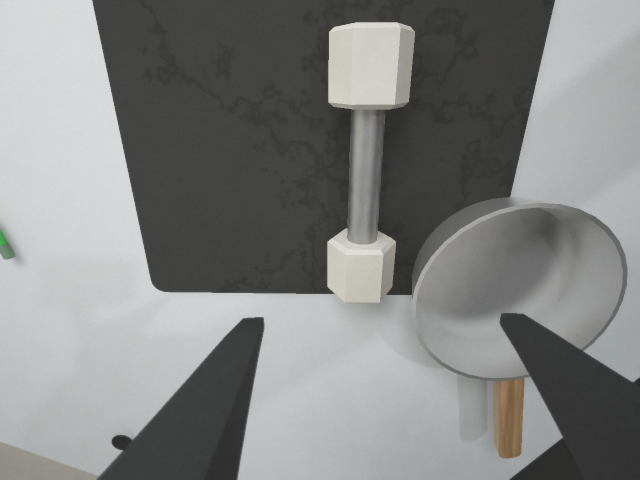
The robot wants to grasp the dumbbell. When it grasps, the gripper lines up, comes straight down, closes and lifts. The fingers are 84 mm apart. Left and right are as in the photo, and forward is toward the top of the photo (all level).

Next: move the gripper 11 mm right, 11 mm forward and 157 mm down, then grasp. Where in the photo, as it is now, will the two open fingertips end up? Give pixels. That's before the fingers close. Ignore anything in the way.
(310, 179) and (424, 176)

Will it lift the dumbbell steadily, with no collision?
No.
